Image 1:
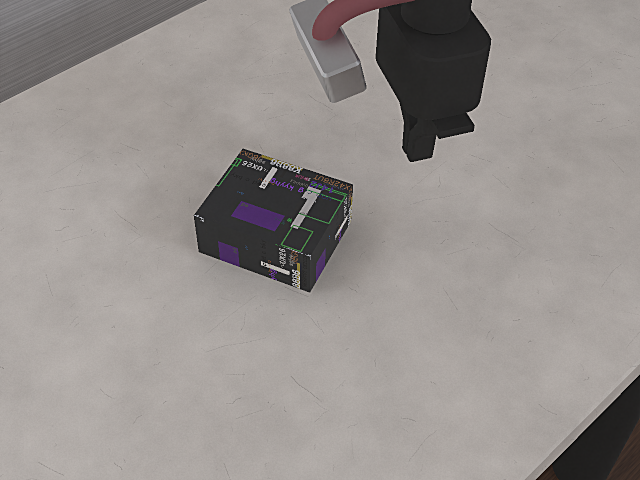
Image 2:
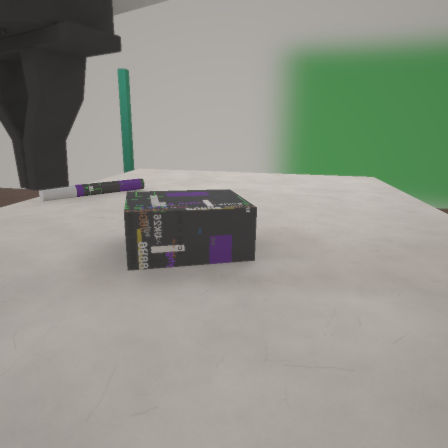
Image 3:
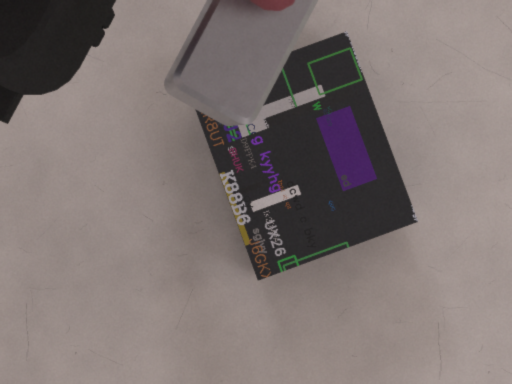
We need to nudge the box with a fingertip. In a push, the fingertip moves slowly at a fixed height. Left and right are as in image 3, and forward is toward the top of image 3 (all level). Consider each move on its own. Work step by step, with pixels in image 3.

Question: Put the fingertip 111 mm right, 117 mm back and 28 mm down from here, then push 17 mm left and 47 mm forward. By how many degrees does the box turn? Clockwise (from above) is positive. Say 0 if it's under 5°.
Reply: Center of mass: (300, 158)
Path: (357, 306) to (317, 197)
The line of the push goes through the center of mass.
That leaves almost no lever to turn it.
Answer: 0

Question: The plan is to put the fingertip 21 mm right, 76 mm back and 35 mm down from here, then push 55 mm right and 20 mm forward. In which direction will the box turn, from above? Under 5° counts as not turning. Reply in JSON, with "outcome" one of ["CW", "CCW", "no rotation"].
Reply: Center of mass: (300, 158)
Path: (152, 211) to (276, 165)
The line of the push goes through the center of mass.
That leaves almost no lever to turn it.
Answer: {"outcome": "no rotation"}
